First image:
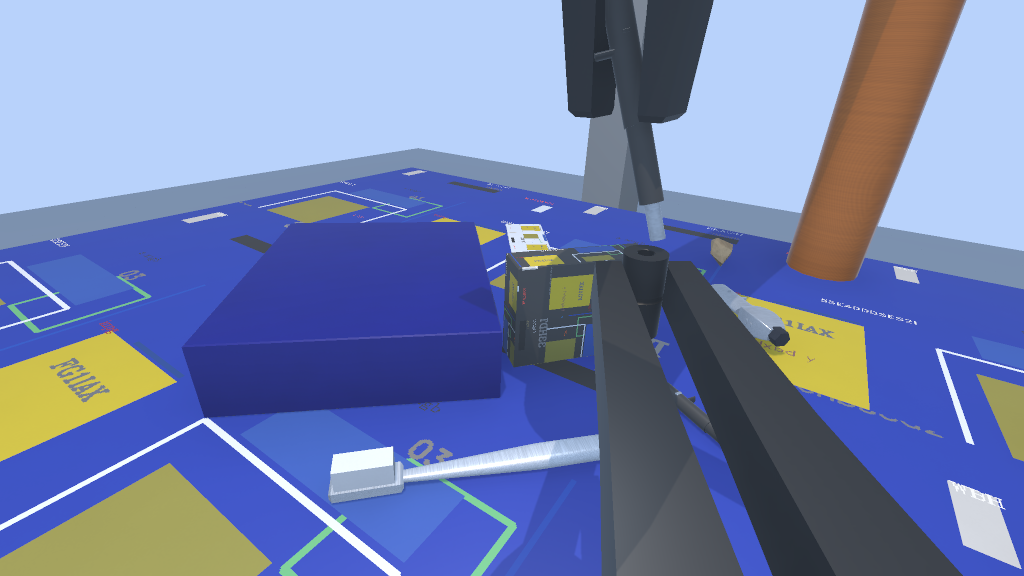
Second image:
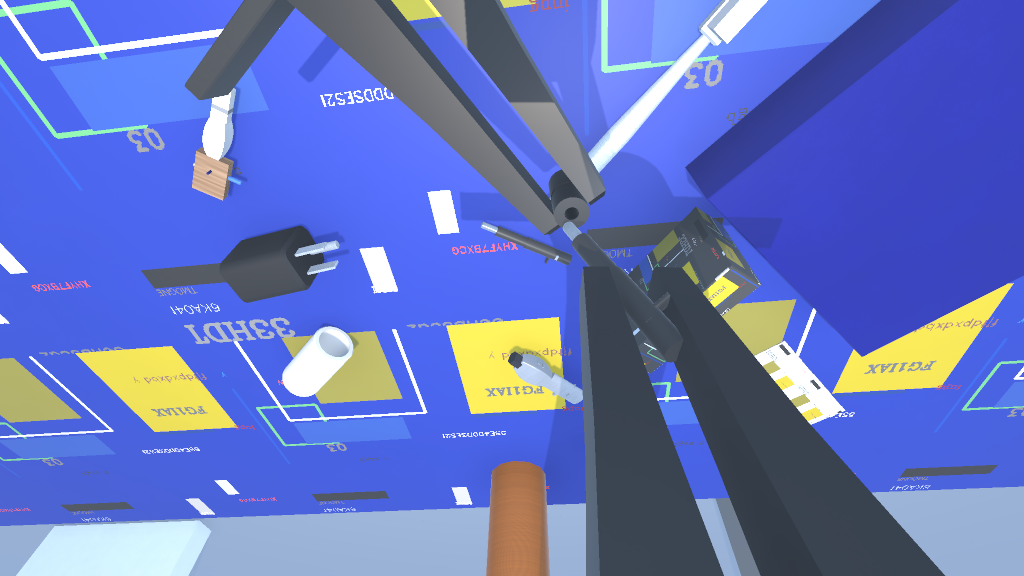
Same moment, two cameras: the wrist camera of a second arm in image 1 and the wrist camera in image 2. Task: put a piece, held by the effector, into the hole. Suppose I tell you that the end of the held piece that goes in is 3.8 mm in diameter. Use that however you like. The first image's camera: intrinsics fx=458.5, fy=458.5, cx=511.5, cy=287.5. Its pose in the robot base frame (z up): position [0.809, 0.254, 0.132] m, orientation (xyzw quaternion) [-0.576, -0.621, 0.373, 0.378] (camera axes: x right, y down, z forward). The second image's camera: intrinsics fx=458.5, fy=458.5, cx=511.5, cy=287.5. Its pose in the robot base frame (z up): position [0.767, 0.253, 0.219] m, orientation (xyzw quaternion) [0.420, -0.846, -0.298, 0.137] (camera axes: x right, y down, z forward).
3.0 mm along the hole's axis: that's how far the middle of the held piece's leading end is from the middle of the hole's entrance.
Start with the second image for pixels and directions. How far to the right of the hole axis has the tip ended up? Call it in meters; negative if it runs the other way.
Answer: -0.0021
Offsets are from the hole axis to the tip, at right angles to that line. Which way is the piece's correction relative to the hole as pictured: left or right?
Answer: Right
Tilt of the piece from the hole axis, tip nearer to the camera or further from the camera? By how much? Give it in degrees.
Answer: 7 deg nearer
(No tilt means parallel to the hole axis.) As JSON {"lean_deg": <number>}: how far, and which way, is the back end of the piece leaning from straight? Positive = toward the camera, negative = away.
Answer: {"lean_deg": -7}
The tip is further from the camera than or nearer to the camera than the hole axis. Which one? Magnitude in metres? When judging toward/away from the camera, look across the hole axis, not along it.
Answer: 0.0025 m further
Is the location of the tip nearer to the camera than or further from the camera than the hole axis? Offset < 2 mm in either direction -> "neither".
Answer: further
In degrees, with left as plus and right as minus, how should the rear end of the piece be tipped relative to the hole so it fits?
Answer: +18°
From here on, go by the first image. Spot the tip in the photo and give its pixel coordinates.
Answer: (657, 239)
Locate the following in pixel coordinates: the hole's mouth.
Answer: (646, 252)
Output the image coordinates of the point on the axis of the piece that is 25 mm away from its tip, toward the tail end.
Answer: (640, 137)
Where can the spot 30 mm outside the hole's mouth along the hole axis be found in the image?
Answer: (663, 125)
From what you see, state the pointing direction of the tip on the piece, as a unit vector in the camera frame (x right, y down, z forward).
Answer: [0.23, 0.95, 0.20]
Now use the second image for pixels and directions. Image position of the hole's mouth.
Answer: (571, 213)
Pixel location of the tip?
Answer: (567, 226)
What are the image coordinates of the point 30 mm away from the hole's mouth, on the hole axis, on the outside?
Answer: (585, 267)
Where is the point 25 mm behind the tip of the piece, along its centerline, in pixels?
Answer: (607, 271)
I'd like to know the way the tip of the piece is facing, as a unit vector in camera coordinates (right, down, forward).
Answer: [-0.34, -0.59, 0.74]
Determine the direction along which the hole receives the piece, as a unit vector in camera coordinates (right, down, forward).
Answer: [-0.01, -0.59, 0.80]
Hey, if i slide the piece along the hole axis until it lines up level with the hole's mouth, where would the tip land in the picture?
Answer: (566, 222)
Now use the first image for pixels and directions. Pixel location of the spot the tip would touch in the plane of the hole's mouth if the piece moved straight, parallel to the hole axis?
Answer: (656, 250)
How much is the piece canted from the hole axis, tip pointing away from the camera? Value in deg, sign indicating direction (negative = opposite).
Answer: -9
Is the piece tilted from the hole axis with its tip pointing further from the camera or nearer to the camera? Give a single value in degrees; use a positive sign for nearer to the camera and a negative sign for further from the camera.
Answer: +9
